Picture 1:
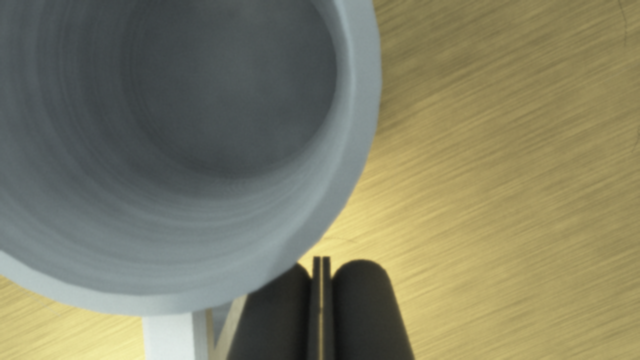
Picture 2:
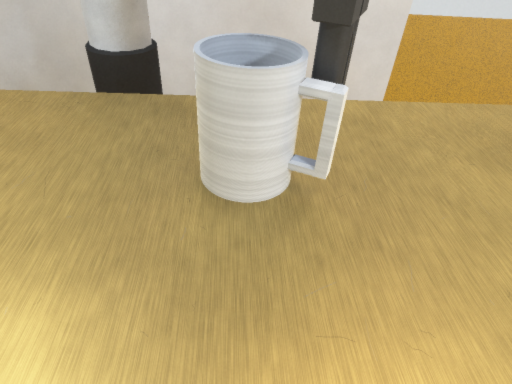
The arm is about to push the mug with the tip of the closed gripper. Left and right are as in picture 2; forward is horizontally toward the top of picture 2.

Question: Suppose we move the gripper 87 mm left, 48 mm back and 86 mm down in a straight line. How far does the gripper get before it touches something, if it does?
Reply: About 7 mm
